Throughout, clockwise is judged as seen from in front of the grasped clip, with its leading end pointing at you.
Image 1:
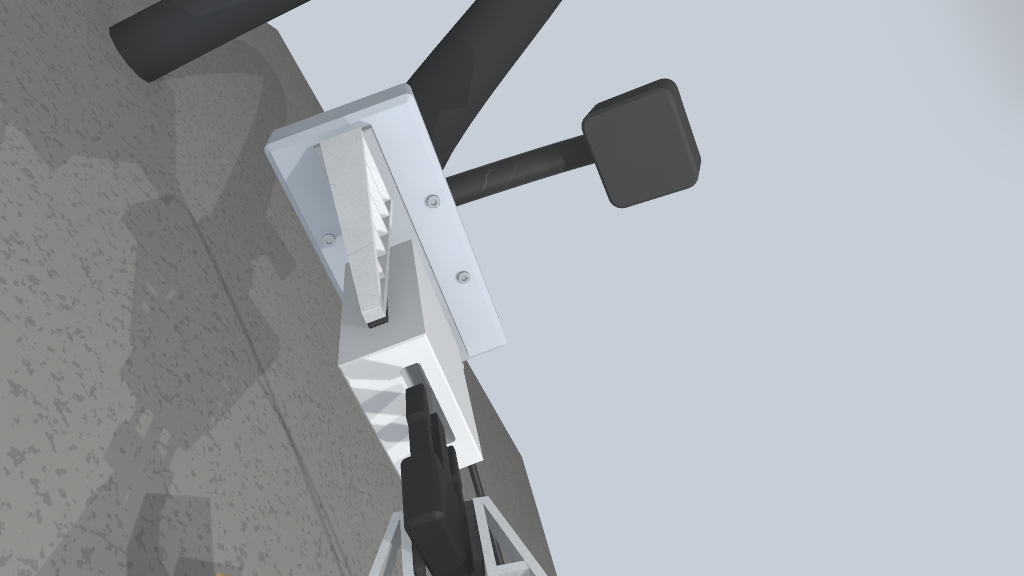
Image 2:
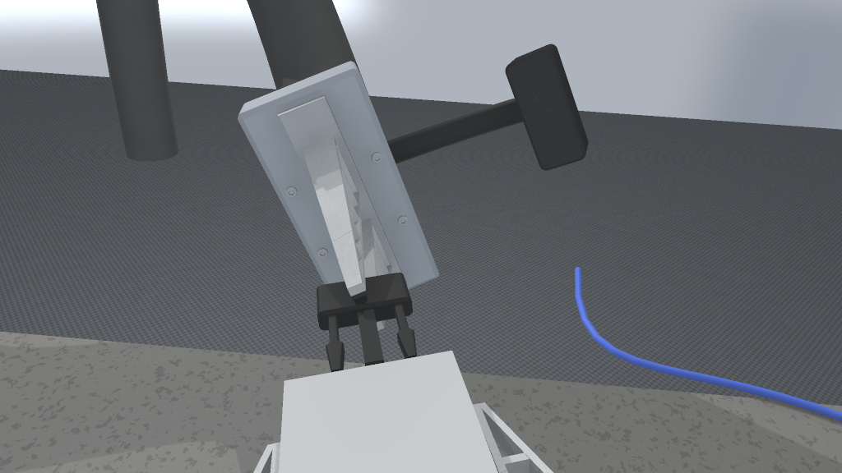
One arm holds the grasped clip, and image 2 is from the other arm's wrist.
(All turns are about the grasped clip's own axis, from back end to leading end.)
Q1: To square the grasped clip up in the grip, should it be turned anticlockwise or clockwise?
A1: Anticlockwise
